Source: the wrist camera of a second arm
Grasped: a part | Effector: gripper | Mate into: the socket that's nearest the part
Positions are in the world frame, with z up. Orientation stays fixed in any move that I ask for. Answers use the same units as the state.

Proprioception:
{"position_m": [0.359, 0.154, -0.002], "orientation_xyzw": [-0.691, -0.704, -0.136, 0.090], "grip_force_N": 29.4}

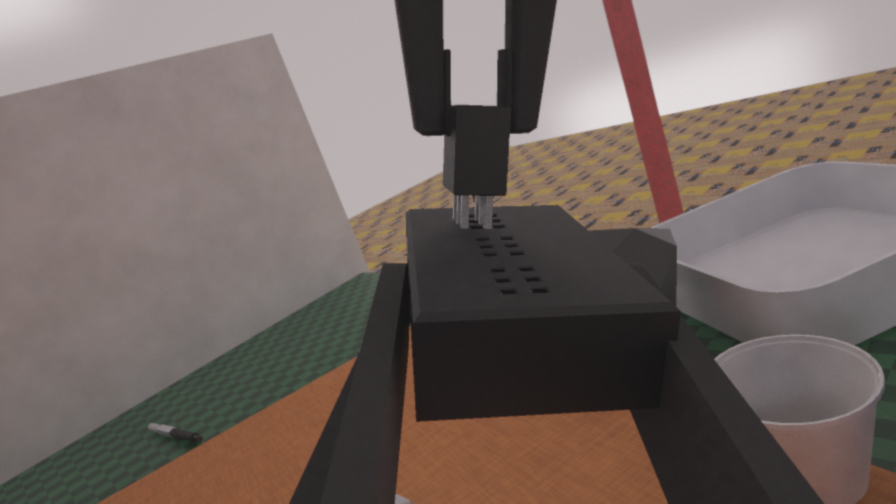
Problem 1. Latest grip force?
29.4 N
